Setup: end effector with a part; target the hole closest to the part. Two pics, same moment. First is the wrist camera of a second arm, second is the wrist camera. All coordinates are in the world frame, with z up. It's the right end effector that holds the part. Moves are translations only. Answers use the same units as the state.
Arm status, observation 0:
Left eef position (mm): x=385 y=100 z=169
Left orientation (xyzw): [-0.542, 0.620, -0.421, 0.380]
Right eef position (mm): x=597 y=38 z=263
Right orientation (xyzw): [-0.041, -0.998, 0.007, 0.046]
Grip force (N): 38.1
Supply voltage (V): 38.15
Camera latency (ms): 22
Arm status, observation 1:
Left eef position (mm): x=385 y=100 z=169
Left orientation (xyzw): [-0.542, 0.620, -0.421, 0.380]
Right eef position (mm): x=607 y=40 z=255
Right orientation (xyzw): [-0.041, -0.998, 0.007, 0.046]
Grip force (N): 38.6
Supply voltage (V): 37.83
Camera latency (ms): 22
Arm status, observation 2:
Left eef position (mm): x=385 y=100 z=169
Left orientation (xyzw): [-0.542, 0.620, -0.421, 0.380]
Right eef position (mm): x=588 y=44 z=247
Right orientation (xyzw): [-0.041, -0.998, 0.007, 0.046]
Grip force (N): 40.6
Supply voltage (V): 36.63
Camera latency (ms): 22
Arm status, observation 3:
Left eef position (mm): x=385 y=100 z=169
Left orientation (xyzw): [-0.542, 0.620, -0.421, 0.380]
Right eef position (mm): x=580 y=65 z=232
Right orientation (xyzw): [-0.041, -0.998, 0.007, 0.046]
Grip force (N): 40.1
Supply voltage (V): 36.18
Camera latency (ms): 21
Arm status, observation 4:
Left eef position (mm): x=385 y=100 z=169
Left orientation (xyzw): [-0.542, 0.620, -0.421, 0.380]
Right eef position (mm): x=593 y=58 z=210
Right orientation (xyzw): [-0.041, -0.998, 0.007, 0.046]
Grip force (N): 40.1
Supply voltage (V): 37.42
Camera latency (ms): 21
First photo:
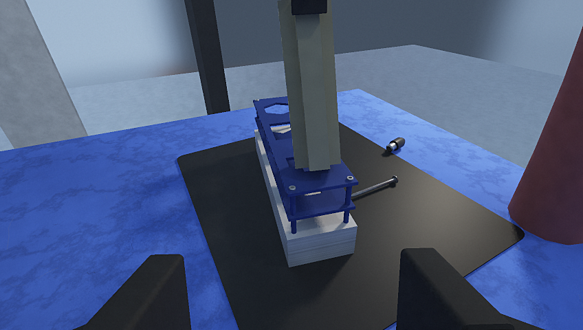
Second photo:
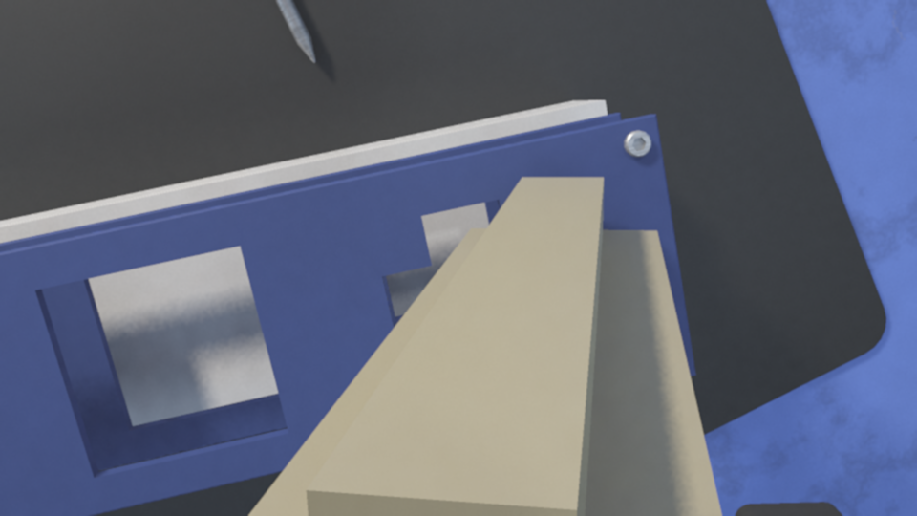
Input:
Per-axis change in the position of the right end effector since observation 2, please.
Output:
x=5 y=14 z=-37
